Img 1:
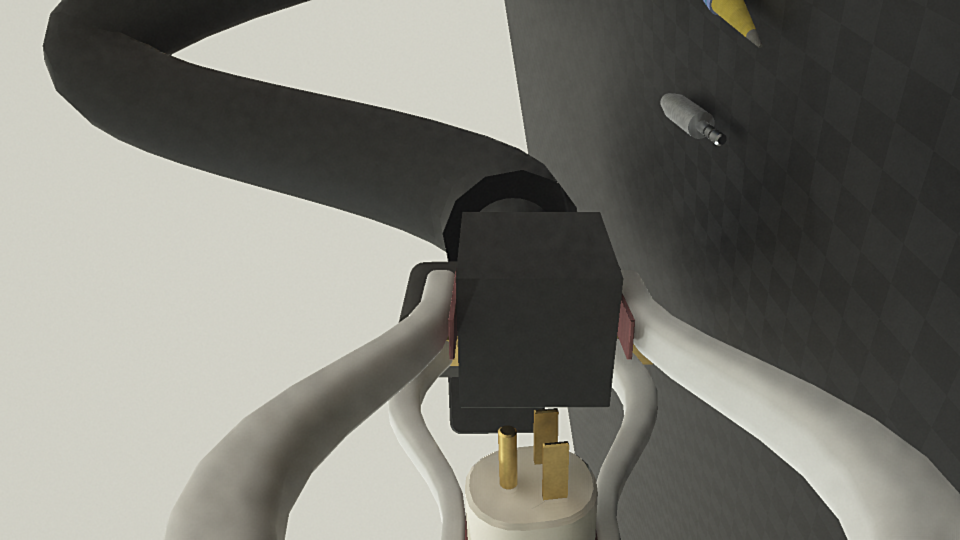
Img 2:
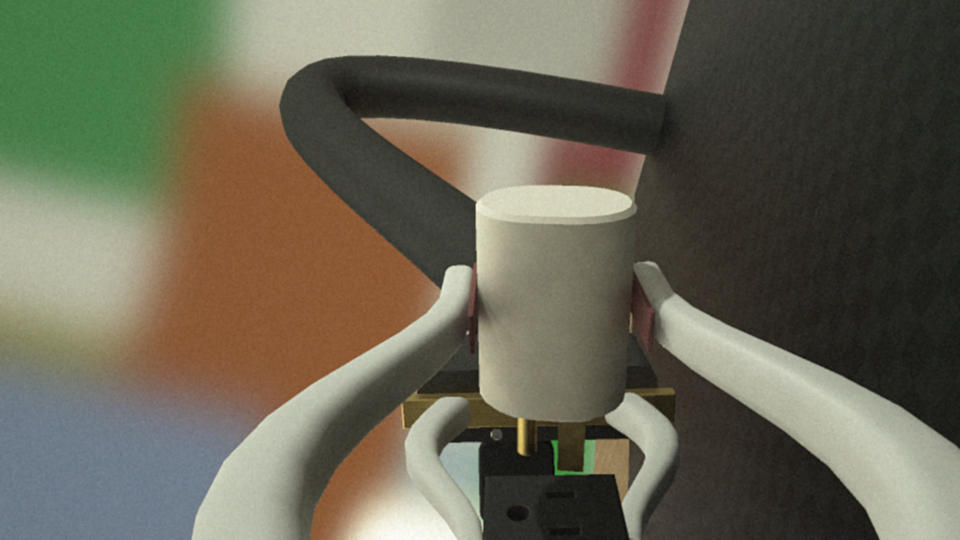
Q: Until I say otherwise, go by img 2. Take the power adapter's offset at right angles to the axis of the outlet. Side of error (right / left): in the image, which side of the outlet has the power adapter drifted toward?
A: Right

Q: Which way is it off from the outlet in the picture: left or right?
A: Right

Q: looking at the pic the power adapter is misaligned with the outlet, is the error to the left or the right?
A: to the right

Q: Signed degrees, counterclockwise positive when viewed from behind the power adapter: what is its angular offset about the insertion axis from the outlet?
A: -6.6

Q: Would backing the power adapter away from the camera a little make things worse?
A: Yes

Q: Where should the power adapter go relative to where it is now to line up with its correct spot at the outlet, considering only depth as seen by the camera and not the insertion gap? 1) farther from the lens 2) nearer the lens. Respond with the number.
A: 2

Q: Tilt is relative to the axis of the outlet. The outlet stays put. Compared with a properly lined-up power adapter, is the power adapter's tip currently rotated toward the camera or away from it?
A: The tip is rotated 1.5° toward the camera.

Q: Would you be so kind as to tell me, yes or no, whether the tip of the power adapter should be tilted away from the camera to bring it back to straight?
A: Yes

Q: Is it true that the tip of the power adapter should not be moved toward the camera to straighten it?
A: Yes
